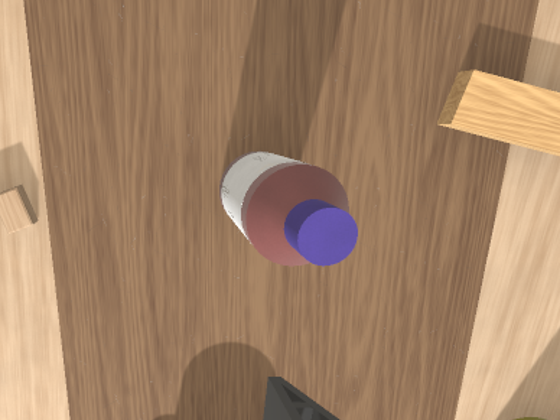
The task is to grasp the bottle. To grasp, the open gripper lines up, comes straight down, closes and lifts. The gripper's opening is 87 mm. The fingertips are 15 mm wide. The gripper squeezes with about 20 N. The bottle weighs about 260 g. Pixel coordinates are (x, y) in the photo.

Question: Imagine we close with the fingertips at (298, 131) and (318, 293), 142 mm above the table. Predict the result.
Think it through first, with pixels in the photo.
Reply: Way in: clear.
The fingers overlap it by 28 mm from their tips.
Width at the pads: 29 mm
Once gripped, the pads press on it about 15° from head-on.
Weight: about 260 g
Center of mass: (276, 203), 0 mm horizontally from the middle of where it's gripped
The pads can hold that.
Answer: It's held firmly, and lifts cleanly.
